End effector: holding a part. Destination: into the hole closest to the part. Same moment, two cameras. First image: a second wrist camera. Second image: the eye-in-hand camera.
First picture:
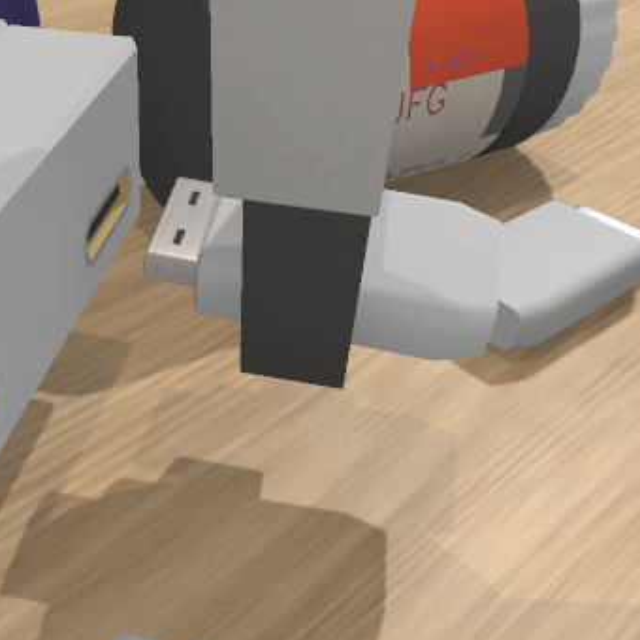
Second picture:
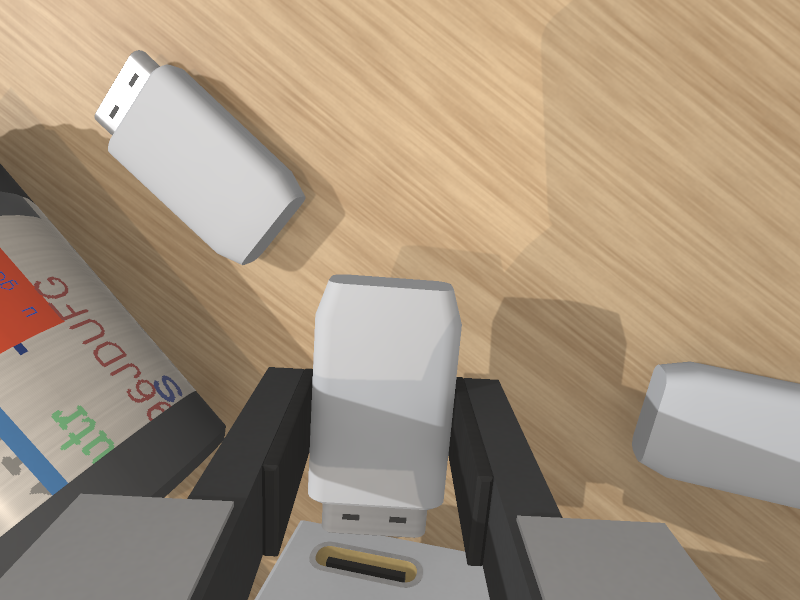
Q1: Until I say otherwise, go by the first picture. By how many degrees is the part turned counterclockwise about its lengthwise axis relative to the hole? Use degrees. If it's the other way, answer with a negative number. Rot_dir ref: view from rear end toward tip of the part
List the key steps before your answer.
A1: Across its tip, its midline runs from (162, 212) to (162, 238)
Matched to the hole, that would run from (163, 210) to (161, 240)
So it's rolled about 12° counterclockwise
Answer: 12
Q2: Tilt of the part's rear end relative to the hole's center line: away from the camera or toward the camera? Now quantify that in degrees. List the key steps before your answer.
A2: If it were straight, the part would be seen about 77° from end-on
It's seen about 78° from end-on
Its rear end leans 78 - 77 = 1° away from the camera, so its tip points toward the camera
Answer: Away, 1°
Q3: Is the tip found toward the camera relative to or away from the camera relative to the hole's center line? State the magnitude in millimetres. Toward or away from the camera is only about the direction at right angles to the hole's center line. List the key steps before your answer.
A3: The first picture: tip at (162, 225), hole at (109, 214)
The second picture: tip at (373, 527), hole at (365, 563)
Let g be the gap along the axis, d the offset away from the first picture's camera, and s the offset downward in the first picture
s ≈ 0.6 mm
In the first picture it looks 7.8 mm out along the axis: 0.96 g + 0.29 d = 7.8
In the second picture it looks 1.1 mm across the axis (right is positive): -0.72 d + 0.69 s = 1.1
Solving: g = 8.4 mm, d = -1.0 mm
Answer: Toward, 1.0 mm
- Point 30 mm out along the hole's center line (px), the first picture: (309, 242)
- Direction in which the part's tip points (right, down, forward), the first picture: [-0.97, -0.20, 0.15]
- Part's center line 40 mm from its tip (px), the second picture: (388, 322)
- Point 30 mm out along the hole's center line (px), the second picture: (373, 423)
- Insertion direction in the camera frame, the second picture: [-0.06, 0.96, 0.26]
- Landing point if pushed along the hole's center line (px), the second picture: (371, 564)
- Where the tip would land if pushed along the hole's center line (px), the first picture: (106, 217)
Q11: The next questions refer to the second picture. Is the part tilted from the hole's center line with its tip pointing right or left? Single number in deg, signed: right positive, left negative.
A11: -1
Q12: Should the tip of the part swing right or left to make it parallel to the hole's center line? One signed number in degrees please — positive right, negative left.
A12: 1
